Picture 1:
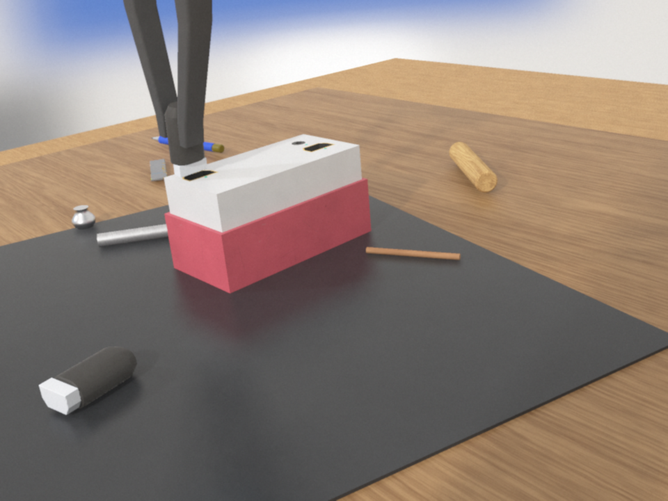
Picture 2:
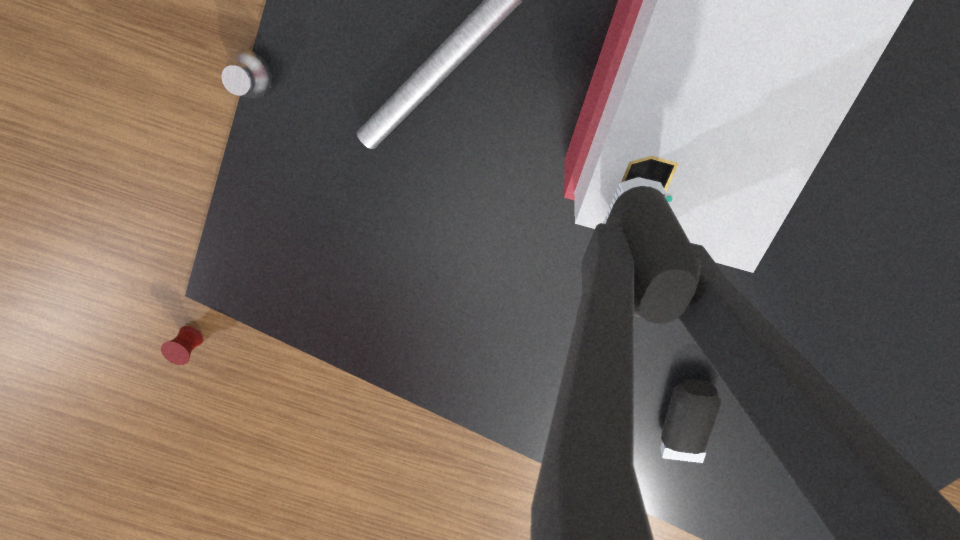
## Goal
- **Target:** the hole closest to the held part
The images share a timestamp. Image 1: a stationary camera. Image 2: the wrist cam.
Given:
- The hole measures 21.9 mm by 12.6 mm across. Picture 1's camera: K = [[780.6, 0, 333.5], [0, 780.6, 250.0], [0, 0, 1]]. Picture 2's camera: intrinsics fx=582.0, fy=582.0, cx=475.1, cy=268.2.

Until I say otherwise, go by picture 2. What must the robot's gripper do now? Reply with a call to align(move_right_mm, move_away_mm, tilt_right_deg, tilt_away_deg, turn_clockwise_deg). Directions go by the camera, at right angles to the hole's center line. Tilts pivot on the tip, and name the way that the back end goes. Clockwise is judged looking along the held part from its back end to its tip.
align(5.0, -2.6, -5, -6, 0)
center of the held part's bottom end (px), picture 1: [189, 170]
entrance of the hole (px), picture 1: [198, 175]
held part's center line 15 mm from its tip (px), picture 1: [186, 150]
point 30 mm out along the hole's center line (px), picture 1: [191, 132]
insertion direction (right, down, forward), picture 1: [0.08, 0.92, 0.39]
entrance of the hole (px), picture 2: [641, 191]
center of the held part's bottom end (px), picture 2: [628, 207]
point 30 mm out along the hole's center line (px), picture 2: [653, 233]
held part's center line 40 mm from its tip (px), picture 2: [660, 280]
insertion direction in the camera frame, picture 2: [0.13, -0.51, 0.85]
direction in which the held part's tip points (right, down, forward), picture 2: [0.01, -0.56, 0.83]
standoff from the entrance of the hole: 4.0 mm
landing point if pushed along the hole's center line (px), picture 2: [627, 202]
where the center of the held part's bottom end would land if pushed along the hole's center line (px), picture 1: [190, 176]

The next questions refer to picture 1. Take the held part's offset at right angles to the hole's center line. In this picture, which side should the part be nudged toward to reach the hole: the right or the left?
It should be nudged toward the right.

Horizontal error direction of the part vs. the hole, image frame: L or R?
L
